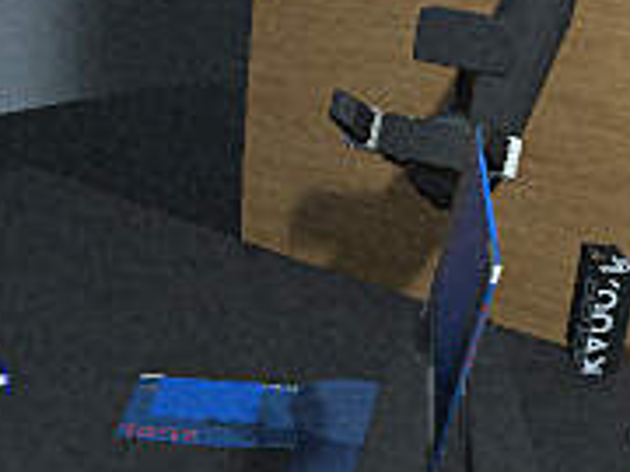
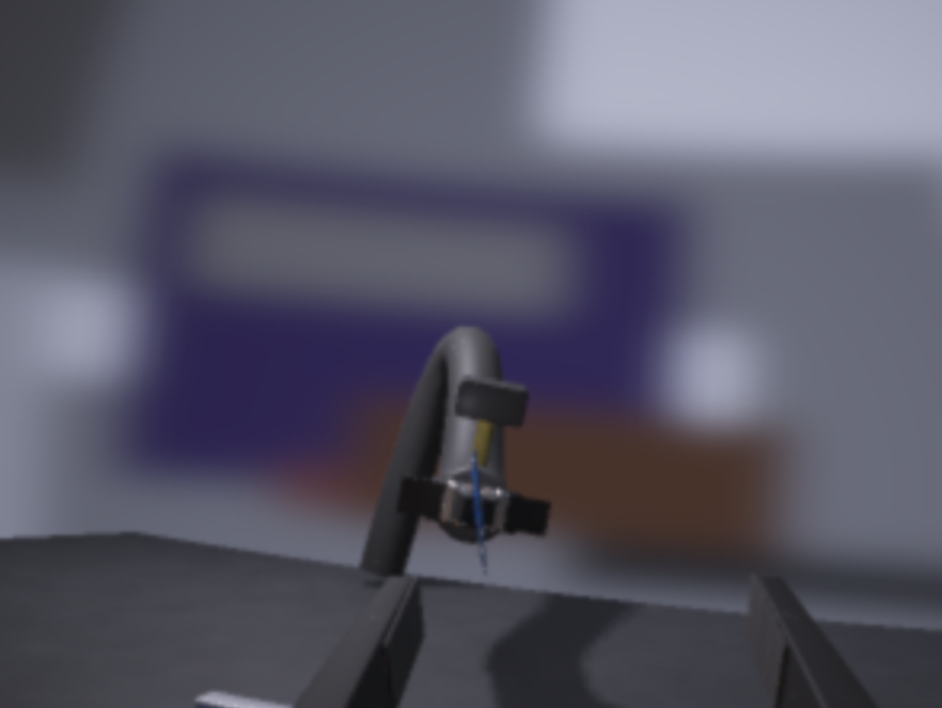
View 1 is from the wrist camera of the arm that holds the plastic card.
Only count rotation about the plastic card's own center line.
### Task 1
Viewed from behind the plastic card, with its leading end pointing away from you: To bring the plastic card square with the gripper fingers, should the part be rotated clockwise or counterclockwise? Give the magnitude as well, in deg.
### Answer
counterclockwise, 15 degrees
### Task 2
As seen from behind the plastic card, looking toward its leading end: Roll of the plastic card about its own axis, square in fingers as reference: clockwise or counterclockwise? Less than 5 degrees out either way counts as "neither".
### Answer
clockwise
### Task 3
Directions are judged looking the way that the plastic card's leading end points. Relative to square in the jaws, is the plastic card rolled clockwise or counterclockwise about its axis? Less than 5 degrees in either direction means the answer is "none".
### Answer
clockwise
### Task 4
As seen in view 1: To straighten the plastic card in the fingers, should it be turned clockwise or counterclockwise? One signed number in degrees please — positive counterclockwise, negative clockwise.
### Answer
+15
